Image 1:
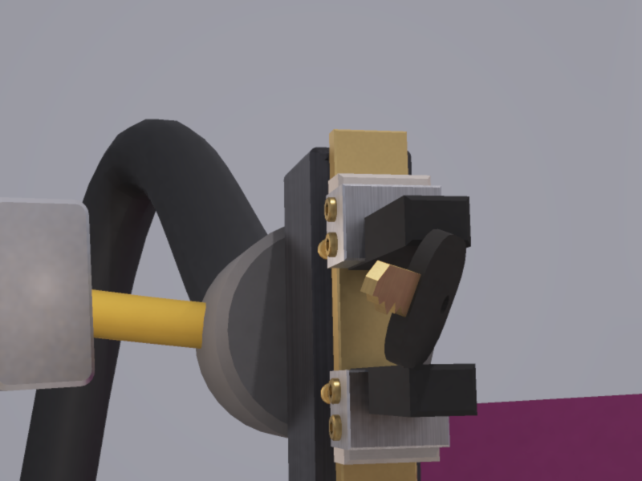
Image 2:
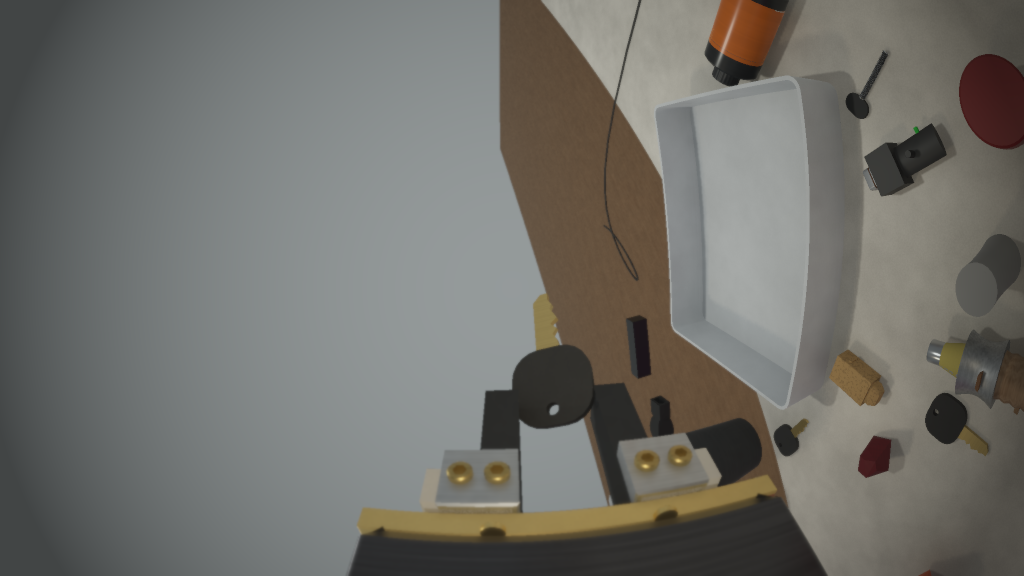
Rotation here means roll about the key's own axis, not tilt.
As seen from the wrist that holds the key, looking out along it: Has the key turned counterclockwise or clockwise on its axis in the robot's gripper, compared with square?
Counterclockwise
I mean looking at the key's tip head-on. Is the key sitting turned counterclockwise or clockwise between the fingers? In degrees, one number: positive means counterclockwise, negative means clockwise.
-22
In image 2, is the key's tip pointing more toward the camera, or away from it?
Away
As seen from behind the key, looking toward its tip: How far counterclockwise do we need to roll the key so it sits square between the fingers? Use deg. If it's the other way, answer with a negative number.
-22
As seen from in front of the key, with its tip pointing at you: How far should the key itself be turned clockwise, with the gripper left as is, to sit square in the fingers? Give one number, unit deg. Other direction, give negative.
-22
